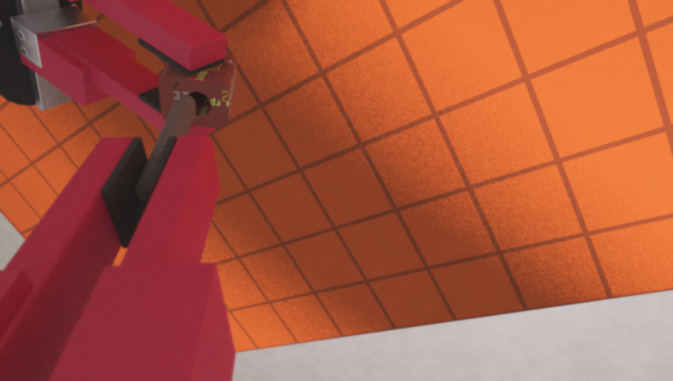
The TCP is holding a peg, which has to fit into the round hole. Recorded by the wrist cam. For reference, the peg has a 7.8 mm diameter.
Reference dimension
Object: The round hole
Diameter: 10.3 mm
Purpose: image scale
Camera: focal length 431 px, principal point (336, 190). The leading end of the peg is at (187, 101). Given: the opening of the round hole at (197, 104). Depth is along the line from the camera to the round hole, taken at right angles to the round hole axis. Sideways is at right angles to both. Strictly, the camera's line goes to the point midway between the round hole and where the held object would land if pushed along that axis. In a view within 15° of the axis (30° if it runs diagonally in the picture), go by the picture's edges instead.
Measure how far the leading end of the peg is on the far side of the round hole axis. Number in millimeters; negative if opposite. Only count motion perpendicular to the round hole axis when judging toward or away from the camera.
-5.7
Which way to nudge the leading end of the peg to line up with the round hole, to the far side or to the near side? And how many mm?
Far side, 5.7 mm
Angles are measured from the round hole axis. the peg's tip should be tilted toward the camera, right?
no
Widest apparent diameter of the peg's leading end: 16 px
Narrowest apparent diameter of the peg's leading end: 12 px
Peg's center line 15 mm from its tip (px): (177, 126)
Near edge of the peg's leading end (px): (189, 95)
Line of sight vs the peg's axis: 36°
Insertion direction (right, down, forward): [-0.06, -0.63, 0.78]
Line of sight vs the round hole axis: 31°
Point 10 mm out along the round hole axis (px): (192, 117)
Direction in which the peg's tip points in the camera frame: [-0.02, -0.69, 0.72]
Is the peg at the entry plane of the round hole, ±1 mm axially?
No
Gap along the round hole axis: 10.6 mm
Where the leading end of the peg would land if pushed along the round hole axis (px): (193, 88)
